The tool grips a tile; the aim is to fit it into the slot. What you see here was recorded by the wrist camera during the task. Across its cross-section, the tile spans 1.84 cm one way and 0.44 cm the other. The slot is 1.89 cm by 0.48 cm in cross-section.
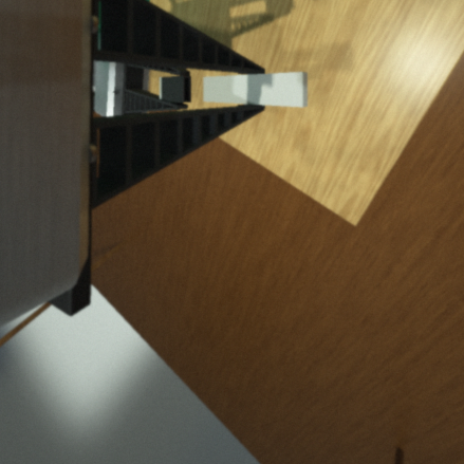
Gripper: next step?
It's lined up and straight, so push it straight in.

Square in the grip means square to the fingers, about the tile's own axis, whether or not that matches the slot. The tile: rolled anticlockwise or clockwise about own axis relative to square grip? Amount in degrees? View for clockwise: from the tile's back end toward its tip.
0°

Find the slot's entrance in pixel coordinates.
[187, 89]

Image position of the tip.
[205, 89]

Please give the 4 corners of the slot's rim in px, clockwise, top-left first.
[184, 77], [190, 77], [189, 100], [184, 100]

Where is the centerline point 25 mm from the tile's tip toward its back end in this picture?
[225, 89]

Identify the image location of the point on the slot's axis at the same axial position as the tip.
[205, 89]

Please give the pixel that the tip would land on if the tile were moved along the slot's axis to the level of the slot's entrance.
[187, 89]
